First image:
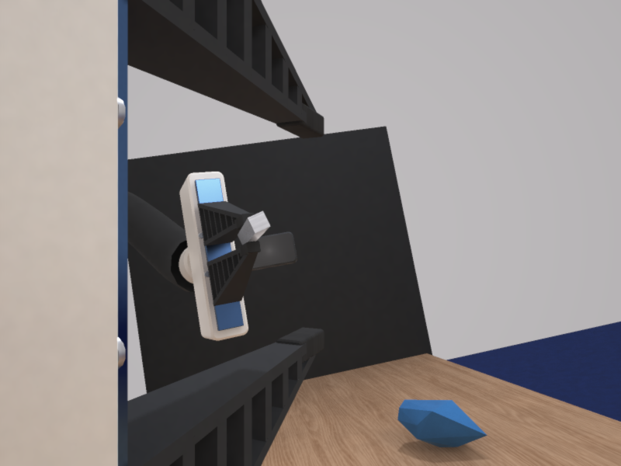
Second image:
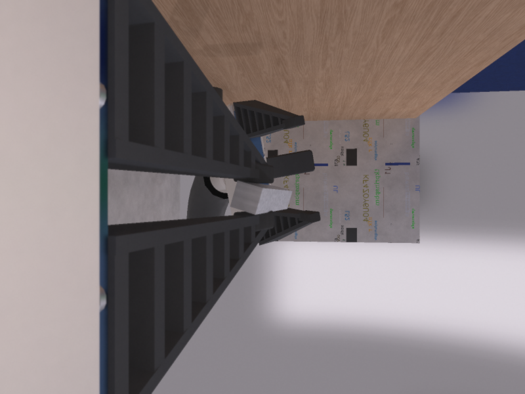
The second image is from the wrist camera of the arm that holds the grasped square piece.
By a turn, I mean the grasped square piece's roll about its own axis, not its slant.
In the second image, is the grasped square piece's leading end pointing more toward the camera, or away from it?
Away

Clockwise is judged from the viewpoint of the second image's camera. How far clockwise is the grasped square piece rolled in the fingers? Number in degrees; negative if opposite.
+16.3

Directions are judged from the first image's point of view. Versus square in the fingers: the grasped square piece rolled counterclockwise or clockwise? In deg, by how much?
16.3° counterclockwise

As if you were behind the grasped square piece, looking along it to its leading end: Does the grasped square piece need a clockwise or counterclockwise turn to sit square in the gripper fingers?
Counterclockwise

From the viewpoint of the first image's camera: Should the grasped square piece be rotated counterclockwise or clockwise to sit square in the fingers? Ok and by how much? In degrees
16.3° clockwise
